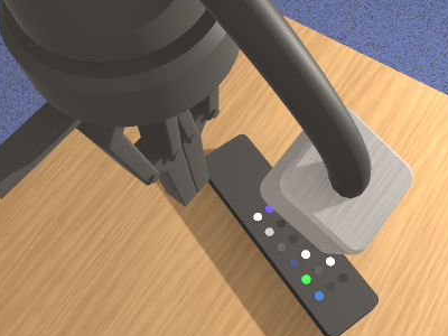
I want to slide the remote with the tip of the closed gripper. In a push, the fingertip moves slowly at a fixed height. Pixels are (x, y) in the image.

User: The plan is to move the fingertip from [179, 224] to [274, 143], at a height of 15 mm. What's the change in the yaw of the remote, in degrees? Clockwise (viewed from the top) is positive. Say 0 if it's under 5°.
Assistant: 37
